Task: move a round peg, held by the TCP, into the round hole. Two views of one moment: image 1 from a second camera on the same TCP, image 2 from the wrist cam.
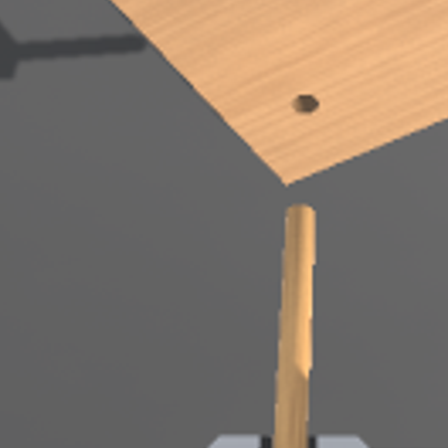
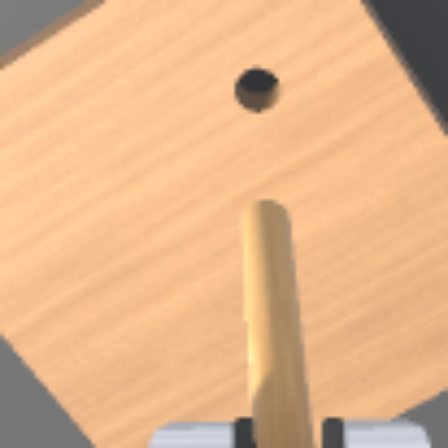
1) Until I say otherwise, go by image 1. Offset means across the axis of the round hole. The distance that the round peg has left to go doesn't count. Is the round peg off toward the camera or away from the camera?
toward the camera
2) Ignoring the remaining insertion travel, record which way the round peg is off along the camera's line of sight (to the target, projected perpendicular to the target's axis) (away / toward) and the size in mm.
Toward, 2 mm
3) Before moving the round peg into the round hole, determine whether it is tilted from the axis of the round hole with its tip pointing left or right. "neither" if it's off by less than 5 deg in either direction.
neither
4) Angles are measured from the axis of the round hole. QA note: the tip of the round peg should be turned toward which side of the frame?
Left
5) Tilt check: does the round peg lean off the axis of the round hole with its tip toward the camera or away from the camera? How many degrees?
away, 1 deg
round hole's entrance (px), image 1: (304, 104)
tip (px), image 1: (300, 214)
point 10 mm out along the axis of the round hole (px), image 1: (305, 149)
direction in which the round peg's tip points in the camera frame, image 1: [0.04, -0.72, 0.70]
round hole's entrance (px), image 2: (257, 90)
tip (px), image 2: (265, 222)
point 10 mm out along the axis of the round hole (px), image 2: (256, 130)
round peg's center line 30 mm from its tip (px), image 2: (281, 408)
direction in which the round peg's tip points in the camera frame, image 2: [-0.05, -0.54, 0.84]
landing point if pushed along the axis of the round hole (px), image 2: (267, 111)
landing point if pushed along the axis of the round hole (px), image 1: (299, 95)
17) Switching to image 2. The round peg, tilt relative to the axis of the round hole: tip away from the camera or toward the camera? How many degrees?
0 deg
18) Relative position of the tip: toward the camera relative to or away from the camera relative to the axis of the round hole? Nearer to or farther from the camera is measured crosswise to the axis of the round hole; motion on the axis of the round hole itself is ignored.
away
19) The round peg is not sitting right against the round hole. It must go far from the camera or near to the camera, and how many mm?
Near to the camera, by 2 mm.
